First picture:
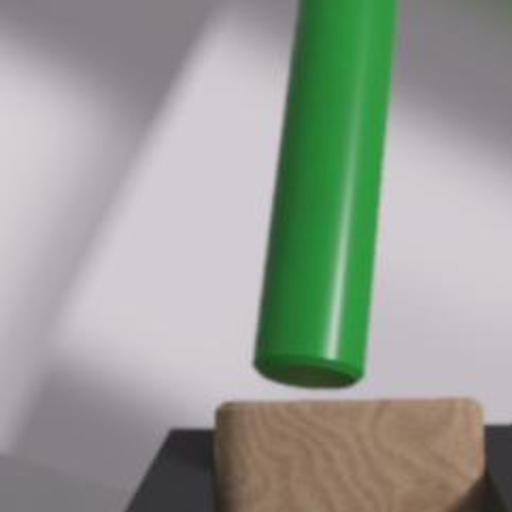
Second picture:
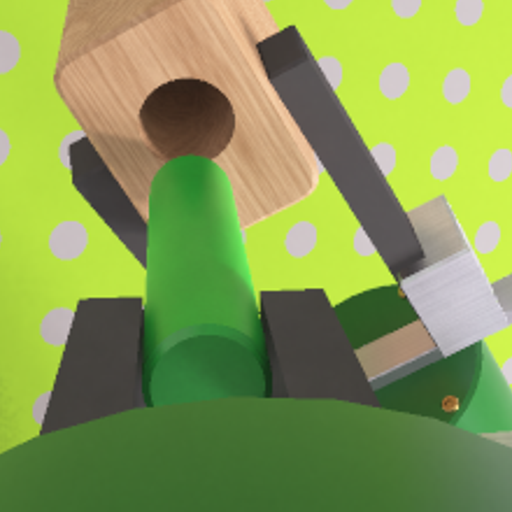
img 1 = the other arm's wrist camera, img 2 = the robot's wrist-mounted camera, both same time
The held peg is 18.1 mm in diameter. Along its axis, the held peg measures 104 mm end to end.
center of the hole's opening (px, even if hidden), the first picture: [350, 404]
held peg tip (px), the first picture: [307, 377]
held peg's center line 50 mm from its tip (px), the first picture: [336, 100]
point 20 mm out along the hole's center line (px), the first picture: [348, 288]
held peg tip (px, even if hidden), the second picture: [190, 194]
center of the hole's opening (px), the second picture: [186, 123]
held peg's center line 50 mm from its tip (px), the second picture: [197, 265]
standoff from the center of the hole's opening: 0.40 cm
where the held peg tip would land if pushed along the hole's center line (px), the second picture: [190, 185]
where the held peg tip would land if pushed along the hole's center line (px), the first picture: [307, 402]
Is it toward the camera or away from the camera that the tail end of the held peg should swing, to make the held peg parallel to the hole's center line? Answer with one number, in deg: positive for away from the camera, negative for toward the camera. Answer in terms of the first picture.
-11.6
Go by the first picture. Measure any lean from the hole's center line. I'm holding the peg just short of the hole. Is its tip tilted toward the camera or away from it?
Toward the camera.
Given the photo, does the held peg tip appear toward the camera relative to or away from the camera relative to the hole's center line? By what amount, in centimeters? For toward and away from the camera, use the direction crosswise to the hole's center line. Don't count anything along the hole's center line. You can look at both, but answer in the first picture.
toward, 1.36 cm
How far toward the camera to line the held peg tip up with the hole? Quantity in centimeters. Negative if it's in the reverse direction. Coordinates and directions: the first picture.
-1.36
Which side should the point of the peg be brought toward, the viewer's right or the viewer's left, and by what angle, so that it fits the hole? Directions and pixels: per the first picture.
The viewer's right, 6.3°
